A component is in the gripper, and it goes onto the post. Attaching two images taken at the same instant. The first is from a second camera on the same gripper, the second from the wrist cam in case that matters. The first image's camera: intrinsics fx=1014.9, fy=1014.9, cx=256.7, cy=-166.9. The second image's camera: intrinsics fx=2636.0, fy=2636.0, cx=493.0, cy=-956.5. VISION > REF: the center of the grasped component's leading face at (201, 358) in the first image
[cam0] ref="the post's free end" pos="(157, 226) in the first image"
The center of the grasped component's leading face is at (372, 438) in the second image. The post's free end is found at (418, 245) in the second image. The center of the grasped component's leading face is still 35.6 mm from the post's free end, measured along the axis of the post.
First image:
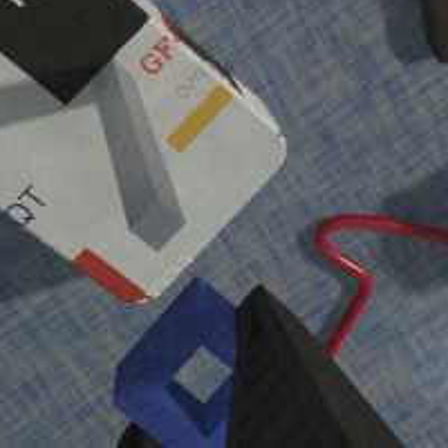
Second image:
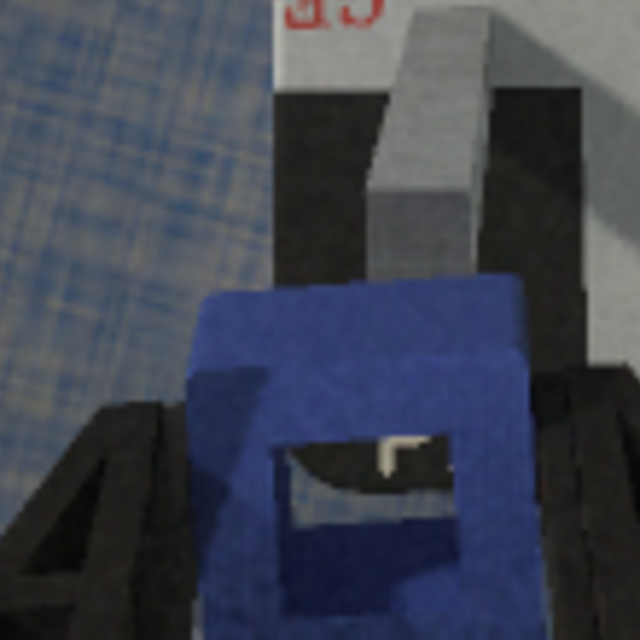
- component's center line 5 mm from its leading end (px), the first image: (203, 379)
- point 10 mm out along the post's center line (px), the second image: (410, 289)
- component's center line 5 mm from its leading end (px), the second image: (368, 493)
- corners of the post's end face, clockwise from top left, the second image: (365, 190), (469, 188), (471, 300), (366, 301)
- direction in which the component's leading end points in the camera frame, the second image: [-0.01, -0.04, 1.00]
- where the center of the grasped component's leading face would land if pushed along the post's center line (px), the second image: (408, 250)
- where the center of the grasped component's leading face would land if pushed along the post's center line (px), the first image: (159, 222)

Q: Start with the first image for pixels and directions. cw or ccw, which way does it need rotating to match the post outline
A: cw

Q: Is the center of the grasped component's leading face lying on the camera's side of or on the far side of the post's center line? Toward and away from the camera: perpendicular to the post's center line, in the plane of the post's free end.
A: camera's side

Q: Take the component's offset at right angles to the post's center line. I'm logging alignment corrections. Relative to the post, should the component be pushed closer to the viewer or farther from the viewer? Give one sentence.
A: It should be pushed farther from the viewer.

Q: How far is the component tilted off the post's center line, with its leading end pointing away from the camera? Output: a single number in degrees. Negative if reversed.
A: 10

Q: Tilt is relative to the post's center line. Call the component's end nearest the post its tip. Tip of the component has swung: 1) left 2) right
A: 2

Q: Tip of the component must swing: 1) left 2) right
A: 1

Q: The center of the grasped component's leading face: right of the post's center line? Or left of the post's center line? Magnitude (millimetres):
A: right, 0.4 mm
